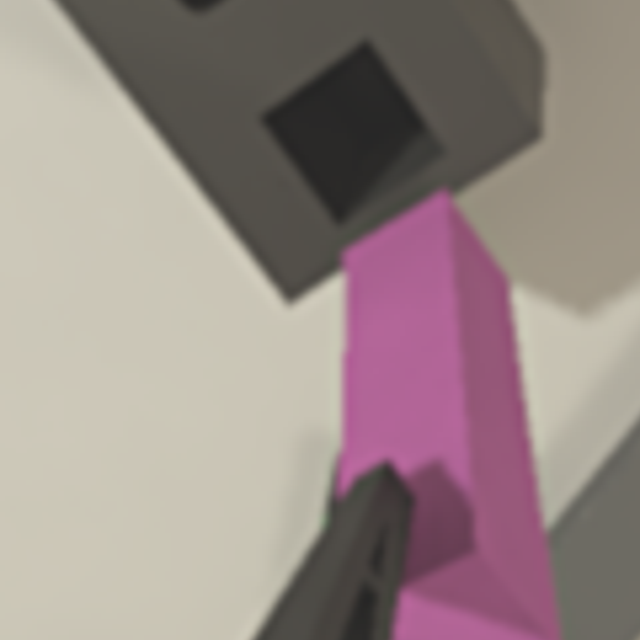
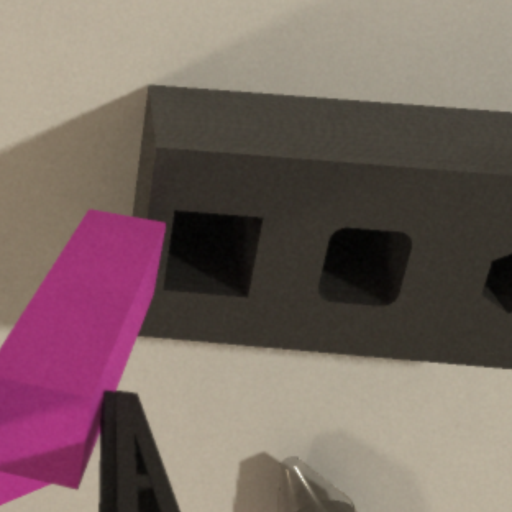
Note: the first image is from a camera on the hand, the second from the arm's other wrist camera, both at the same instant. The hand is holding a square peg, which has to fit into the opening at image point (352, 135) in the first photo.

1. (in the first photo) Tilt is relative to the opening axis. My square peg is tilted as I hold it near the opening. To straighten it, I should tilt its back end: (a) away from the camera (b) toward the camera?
b
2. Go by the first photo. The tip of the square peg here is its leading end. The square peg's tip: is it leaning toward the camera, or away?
toward
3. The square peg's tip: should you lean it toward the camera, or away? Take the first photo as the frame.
away
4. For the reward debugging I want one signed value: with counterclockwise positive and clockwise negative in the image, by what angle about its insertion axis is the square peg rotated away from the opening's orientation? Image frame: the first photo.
-2°
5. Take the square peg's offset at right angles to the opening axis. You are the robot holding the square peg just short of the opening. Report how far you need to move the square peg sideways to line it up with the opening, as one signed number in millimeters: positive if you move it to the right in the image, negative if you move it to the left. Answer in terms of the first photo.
-14.5 mm
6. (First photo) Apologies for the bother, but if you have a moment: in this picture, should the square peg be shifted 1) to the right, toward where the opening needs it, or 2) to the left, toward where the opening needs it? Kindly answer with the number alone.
2
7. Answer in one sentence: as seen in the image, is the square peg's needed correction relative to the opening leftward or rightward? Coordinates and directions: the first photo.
Its needed correction is leftward.
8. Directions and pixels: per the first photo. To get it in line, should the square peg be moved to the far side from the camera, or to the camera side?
To the camera side, 12.3 mm.
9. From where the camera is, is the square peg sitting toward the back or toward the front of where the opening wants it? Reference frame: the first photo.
back
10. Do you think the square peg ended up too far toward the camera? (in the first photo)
No
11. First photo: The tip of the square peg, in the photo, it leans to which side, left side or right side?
left
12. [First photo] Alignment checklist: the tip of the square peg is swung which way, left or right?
left
